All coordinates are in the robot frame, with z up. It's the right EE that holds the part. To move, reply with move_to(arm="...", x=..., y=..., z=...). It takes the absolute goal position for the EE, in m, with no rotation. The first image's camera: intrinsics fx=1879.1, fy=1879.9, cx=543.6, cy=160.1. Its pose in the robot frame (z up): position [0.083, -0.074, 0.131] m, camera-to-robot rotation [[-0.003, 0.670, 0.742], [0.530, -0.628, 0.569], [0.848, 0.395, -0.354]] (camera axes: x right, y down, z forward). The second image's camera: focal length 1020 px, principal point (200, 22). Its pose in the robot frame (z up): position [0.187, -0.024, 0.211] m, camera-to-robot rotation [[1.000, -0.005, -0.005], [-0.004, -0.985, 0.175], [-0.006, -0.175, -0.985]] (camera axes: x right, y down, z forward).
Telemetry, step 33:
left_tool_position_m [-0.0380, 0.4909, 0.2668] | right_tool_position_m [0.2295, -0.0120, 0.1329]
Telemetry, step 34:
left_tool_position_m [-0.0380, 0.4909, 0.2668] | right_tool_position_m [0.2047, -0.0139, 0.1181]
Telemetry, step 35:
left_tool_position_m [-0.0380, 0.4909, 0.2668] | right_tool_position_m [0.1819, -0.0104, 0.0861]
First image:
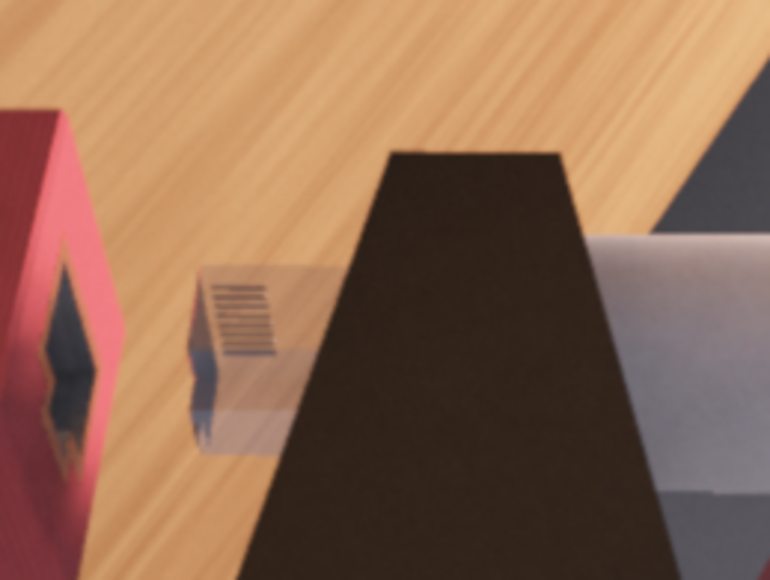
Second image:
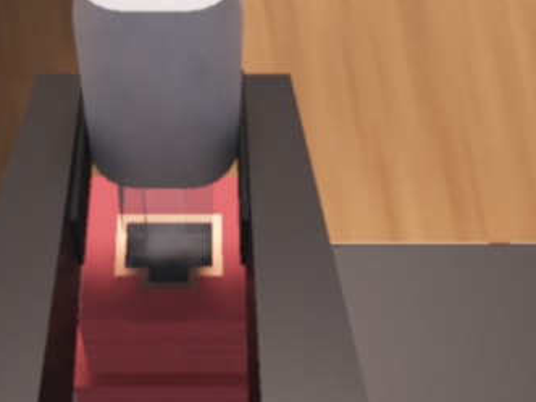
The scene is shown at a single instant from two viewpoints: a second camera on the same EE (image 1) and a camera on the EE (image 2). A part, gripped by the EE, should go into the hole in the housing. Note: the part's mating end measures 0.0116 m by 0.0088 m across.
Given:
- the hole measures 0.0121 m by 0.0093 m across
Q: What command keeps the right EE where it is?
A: move_to(arm="right", x=0.1819, y=-0.0104, z=0.0861)
